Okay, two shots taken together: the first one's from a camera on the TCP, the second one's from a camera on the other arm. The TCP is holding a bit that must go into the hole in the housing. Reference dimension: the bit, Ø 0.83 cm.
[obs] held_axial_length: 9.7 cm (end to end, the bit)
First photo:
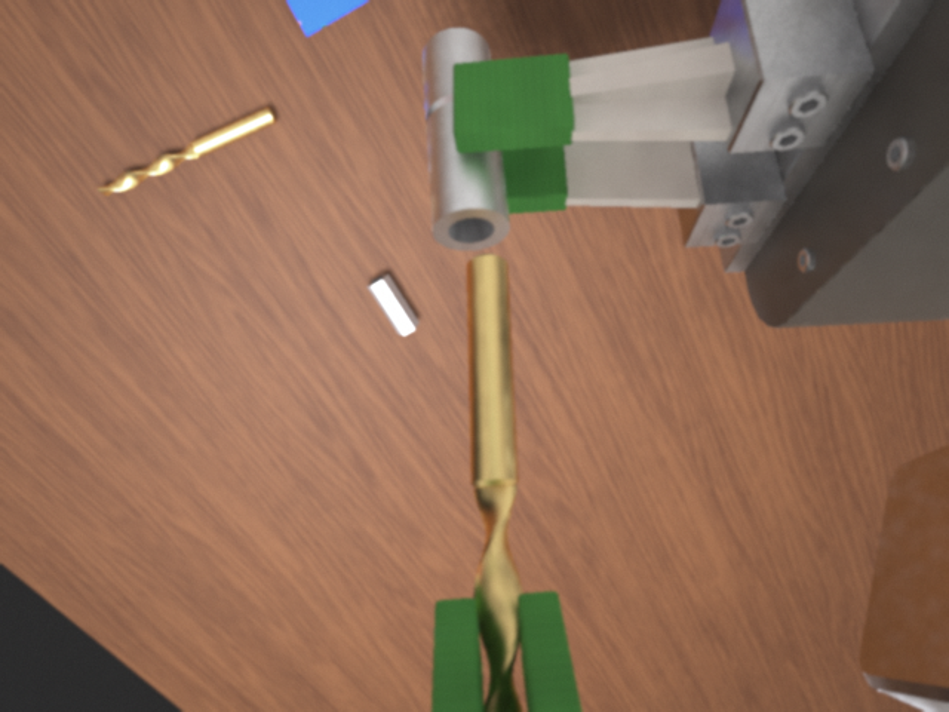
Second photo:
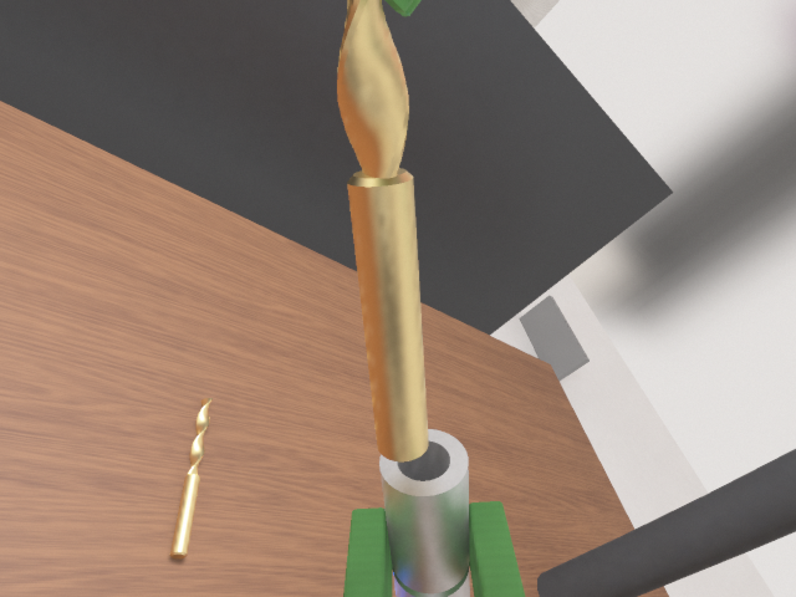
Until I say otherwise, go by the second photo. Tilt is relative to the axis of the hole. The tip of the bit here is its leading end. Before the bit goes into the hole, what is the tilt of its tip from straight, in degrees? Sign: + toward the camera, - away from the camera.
+3°
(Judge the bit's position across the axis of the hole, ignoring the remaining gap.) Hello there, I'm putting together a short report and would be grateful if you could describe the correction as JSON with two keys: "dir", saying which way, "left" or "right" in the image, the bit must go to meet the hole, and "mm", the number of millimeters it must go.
{"dir": "right", "mm": 3.2}
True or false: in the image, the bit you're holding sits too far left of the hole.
True
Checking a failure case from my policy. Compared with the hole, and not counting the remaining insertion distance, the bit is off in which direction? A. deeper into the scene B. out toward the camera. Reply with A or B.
B
